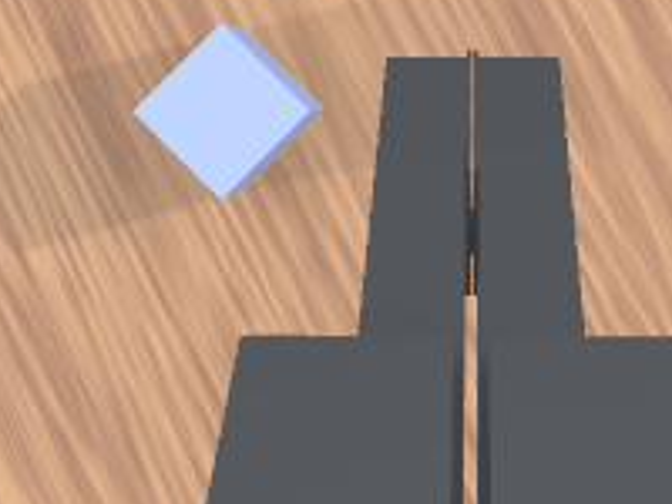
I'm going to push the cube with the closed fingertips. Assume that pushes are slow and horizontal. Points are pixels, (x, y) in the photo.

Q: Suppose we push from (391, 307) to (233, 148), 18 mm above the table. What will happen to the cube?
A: It slides, and turns clockwise by about 40° (seen from above).
